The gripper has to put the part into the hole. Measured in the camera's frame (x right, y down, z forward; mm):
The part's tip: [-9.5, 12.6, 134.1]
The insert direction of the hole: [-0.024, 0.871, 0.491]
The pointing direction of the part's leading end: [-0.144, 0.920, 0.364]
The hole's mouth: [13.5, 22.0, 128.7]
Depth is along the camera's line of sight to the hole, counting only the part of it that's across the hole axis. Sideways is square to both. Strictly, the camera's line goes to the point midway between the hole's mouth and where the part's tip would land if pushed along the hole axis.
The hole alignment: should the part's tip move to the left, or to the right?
Right

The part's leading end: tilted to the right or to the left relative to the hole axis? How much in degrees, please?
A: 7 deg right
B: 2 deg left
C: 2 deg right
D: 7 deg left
D

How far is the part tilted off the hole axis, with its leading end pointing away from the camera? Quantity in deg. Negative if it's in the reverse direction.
-8

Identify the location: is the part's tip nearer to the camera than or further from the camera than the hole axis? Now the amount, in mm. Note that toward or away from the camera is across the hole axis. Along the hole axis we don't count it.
8.4 mm further
